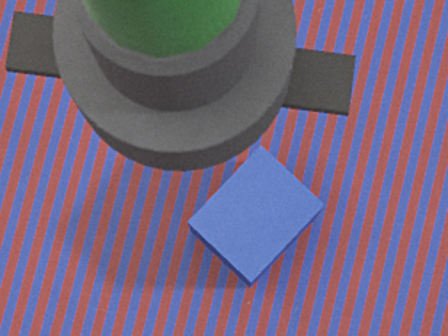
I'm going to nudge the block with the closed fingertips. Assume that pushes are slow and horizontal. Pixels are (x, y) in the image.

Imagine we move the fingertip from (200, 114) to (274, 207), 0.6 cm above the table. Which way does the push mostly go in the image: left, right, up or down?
down

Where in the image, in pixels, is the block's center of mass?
(255, 219)

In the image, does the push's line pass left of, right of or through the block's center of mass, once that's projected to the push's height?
Right of it

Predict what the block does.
It slides, and turns clockwise by about 45° (seen from above).
